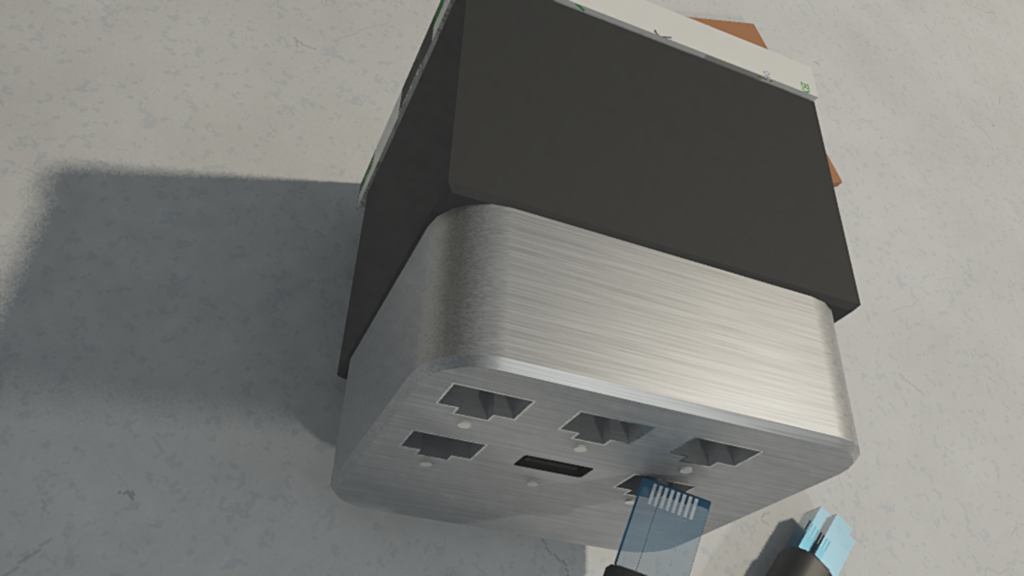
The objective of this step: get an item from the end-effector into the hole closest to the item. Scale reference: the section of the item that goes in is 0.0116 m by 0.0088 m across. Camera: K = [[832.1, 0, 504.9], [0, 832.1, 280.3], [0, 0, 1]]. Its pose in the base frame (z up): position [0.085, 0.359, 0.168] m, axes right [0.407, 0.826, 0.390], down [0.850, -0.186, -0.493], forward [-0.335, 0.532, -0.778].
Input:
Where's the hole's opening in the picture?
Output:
(654, 486)
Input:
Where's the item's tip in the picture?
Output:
(676, 493)
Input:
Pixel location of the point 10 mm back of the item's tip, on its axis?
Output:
(657, 550)
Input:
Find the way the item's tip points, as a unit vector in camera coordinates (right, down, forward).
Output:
[0.38, -0.84, 0.38]
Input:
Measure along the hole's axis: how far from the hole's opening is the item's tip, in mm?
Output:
2.4 mm
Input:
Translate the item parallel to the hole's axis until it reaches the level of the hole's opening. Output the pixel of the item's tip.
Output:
(675, 479)
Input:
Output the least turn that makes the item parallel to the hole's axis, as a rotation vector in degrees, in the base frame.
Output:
[-7, -14, 15]
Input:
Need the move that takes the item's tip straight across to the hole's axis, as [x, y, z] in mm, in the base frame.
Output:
[-0.5, -1.0, -4.7]
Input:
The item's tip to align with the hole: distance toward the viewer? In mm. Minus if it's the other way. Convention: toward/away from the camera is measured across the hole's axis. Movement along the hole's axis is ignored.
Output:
-3.3
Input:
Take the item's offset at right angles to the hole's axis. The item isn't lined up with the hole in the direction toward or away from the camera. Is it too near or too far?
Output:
Too near
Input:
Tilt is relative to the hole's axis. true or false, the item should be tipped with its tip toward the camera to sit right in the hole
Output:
false
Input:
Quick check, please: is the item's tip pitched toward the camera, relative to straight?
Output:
Yes
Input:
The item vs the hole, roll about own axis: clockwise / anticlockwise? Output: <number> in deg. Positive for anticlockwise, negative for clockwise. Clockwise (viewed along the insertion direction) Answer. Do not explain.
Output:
30
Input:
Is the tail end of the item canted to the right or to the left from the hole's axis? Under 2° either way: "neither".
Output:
left
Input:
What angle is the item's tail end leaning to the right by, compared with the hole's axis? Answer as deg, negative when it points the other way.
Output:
-21
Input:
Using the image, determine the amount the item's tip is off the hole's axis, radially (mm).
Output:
4.8
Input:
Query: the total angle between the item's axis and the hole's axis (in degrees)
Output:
22
